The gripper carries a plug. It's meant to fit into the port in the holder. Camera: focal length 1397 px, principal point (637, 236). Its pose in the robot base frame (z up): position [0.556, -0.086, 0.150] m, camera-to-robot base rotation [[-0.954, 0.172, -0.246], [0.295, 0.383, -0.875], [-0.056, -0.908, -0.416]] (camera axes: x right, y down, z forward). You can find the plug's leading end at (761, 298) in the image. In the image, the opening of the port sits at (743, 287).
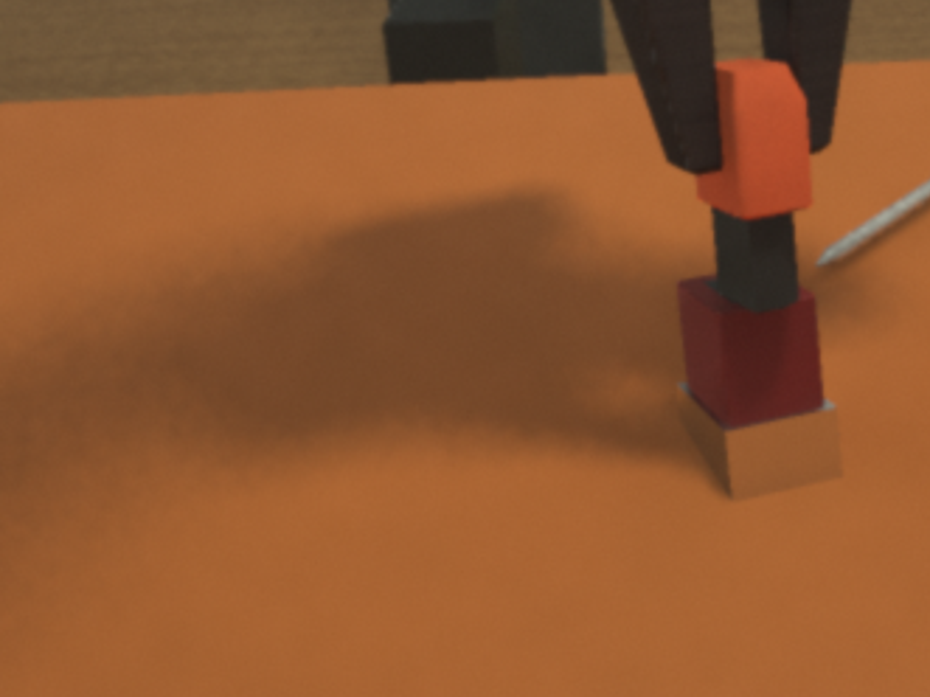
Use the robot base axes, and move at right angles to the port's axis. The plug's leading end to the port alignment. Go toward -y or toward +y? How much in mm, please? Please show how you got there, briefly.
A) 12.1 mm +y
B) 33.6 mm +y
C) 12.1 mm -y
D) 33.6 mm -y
Move to the right ≈ -3.1 mm, along [-0.94, 0.32, 0.06]
Move away from the viewer ≈ 11.9 mm, along [-0.33, -0.93, -0.18]
y: -3.1 × 0.32 + 11.9 × -0.93 = -12.1 mm
Answer: C

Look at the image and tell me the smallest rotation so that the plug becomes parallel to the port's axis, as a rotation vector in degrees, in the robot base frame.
[0, 1, 0]

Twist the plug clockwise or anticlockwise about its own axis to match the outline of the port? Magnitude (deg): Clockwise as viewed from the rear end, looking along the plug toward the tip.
Clockwise, 4°

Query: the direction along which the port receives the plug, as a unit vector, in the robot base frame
[0.00, 0.19, -0.98]

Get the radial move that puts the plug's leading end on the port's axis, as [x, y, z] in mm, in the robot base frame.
[-1.0, -12.0, -2.4]

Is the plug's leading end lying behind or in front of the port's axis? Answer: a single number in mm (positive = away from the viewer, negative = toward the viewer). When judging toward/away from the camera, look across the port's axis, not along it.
-11.9

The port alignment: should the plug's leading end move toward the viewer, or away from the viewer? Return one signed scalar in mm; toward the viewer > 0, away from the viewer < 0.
-11.9
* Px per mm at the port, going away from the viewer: 1.5
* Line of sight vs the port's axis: 74°
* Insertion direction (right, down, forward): [0.11, 0.96, 0.24]
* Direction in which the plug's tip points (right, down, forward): [0.10, 0.97, 0.23]
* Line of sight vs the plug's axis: 73°
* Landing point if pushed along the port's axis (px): (761, 304)
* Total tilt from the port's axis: 1°
